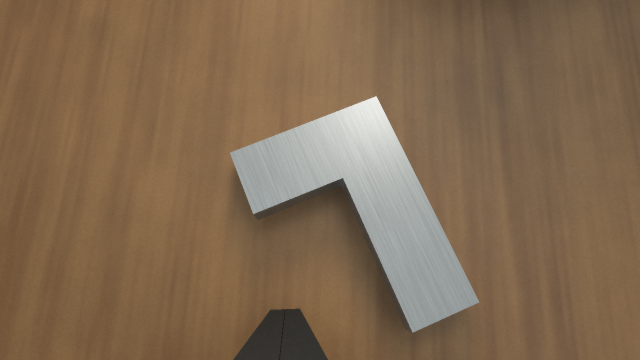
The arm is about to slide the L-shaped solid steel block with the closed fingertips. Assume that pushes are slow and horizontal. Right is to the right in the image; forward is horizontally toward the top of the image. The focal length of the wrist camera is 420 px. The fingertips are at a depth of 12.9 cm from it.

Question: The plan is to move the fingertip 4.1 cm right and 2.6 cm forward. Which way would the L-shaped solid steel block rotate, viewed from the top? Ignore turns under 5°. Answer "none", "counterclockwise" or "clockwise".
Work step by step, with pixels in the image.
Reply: The push goes from (286, 319) to (414, 236).
In the image, it goes mostly right.
The center of mass is at (359, 197).
The push's line passes below the center of mass.
Pushing right, below the center of mass, turns it counterclockwise.
Answer: counterclockwise

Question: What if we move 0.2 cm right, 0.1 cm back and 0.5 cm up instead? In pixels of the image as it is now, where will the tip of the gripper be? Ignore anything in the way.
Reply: (292, 325)
